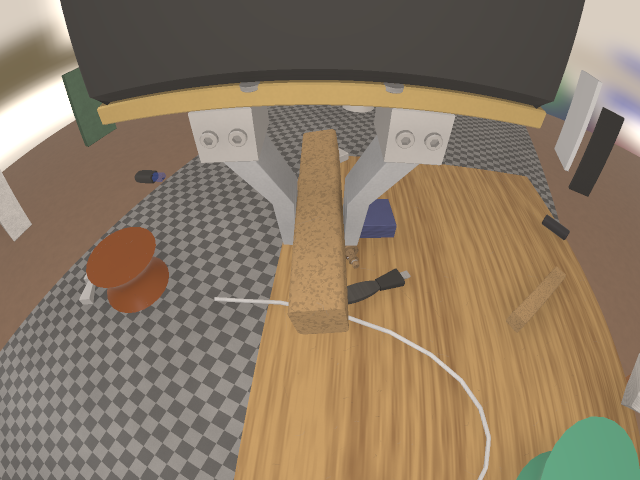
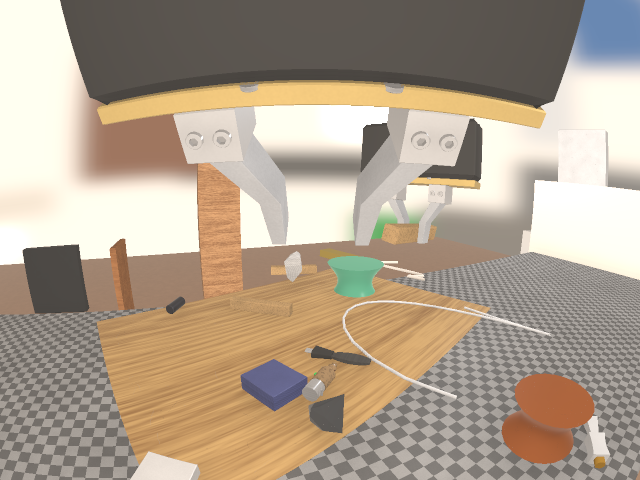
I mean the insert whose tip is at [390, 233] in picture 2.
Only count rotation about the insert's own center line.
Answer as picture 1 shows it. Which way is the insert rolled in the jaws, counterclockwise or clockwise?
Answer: counterclockwise
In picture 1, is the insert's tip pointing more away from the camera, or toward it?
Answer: away
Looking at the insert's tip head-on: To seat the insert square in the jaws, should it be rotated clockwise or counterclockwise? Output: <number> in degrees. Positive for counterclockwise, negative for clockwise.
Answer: 10
